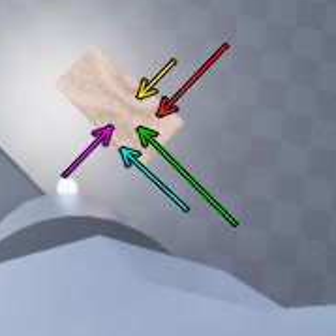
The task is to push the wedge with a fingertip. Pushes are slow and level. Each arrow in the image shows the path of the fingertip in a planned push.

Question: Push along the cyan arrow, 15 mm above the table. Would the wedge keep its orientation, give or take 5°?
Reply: No
